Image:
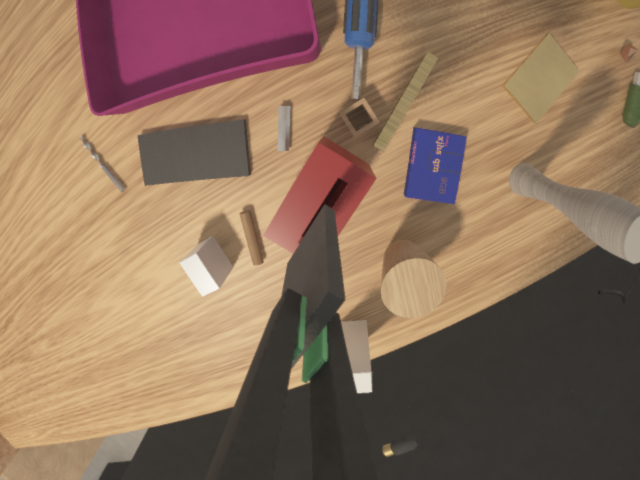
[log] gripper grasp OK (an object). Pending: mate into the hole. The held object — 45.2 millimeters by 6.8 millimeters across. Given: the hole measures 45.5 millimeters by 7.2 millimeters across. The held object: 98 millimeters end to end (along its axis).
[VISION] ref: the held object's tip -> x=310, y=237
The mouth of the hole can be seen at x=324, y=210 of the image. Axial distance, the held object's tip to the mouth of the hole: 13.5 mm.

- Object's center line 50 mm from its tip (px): x=307, y=277
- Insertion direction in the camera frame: [0.06, -0.35, 0.93]
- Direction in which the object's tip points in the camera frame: [0.00, -0.39, 0.92]
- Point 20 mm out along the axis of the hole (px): x=322, y=220
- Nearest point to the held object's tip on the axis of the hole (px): x=322, y=216
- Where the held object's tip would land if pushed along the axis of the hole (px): x=311, y=230
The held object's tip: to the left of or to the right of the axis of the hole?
Left
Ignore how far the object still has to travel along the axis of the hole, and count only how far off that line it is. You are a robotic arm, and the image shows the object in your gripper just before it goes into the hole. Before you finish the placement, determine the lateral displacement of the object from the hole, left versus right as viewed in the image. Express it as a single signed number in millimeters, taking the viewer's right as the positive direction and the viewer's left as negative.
-4.9 mm
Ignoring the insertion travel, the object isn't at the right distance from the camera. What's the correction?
Bring it closer to the camera.
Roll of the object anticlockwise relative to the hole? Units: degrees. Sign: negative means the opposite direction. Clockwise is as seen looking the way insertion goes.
0
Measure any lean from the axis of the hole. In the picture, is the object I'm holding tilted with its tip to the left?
Yes
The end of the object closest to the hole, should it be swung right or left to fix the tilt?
It should be swung right.
